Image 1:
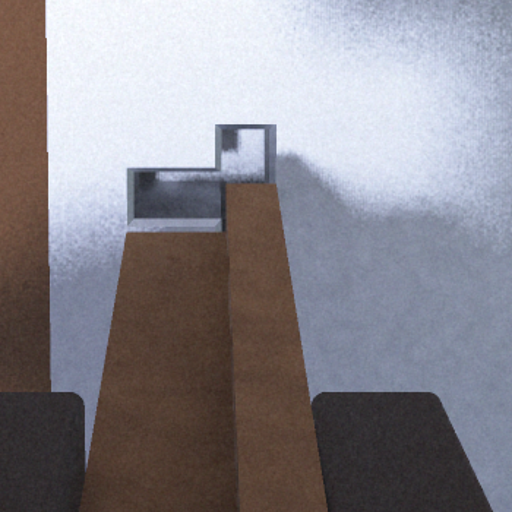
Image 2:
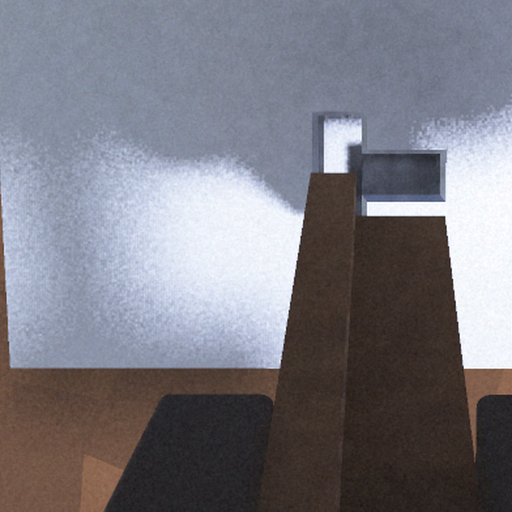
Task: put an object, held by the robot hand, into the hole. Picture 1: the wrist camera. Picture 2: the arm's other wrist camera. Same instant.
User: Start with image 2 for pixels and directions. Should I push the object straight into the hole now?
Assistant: Yes. It's lined up and straight, so push it straight in.
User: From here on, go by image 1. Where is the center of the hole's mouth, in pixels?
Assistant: (201, 197)
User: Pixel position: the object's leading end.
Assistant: (201, 256)
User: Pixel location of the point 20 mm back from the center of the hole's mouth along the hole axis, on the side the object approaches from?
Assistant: (200, 249)
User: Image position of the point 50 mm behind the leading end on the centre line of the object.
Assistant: (198, 469)
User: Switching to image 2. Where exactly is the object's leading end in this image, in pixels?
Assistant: (378, 236)
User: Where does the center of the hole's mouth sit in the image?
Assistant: (379, 175)
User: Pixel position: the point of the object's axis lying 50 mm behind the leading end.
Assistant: (375, 456)
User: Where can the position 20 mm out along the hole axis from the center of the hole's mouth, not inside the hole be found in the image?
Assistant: (378, 230)
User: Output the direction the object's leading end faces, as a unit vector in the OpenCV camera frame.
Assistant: [0.00, -0.20, 0.98]
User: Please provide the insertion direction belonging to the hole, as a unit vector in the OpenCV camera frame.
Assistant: [0.00, -0.20, 0.98]
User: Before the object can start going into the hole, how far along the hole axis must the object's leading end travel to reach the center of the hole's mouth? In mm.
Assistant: 22 mm
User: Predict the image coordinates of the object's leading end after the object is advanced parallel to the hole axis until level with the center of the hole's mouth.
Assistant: (378, 175)
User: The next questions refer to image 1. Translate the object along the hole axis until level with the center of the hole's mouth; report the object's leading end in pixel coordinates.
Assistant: (201, 197)
